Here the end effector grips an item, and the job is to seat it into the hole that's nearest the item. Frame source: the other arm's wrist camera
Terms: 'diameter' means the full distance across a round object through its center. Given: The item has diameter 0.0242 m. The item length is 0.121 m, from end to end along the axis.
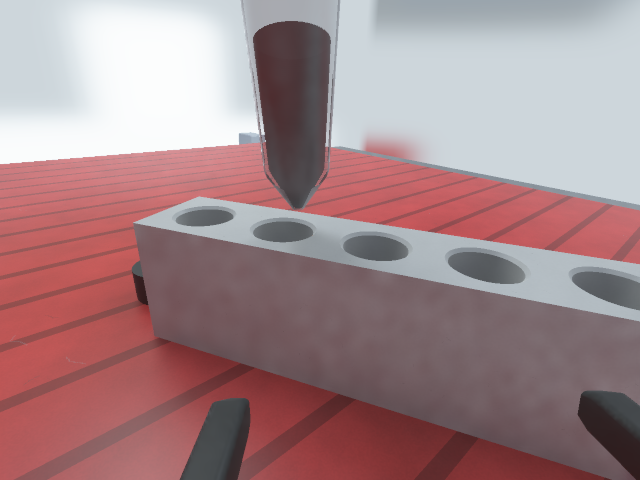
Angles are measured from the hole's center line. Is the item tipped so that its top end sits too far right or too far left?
left
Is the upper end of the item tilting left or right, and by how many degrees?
Left, 2.3 degrees
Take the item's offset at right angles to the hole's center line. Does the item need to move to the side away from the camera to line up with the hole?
No
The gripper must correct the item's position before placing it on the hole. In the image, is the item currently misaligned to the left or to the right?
To the right
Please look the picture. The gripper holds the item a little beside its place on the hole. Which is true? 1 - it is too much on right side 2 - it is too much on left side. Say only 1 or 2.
1
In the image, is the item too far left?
No
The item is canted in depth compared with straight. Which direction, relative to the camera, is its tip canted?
Away from the camera
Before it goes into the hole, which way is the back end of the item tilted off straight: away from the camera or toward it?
The back end is tilted 31.5° toward the camera.
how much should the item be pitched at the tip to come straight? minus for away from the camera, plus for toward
+31.5°
